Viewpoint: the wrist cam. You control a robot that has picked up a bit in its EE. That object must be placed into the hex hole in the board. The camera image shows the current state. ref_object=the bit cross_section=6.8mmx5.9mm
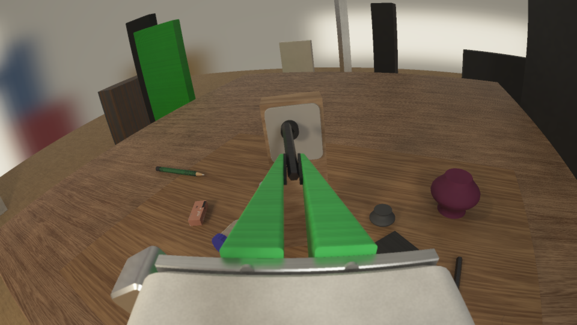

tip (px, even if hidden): (286, 125)
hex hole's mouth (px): (289, 132)
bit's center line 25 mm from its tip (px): (289, 142)
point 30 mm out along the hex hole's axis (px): (290, 149)
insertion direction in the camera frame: [-0.01, -0.50, 0.87]
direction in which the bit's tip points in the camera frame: [-0.07, -0.58, 0.81]
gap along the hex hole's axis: 13.6 mm
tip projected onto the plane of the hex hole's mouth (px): (286, 119)

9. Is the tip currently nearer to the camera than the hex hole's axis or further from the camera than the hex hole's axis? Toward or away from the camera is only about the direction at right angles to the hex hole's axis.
nearer

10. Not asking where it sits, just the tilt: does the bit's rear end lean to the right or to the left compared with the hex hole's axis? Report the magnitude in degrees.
3° right

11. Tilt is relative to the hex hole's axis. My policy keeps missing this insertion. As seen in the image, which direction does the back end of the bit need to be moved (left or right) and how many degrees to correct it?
Left, 3 degrees

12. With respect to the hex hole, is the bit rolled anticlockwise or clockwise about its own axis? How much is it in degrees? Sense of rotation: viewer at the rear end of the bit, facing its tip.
Hard to tell from this view: somewhere between 23° clockwise and 7° anticlockwise. A closer look or another angle would help.

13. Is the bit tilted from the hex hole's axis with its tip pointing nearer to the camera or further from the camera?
nearer

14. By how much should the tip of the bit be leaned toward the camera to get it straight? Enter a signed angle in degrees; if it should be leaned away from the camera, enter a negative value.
-6°
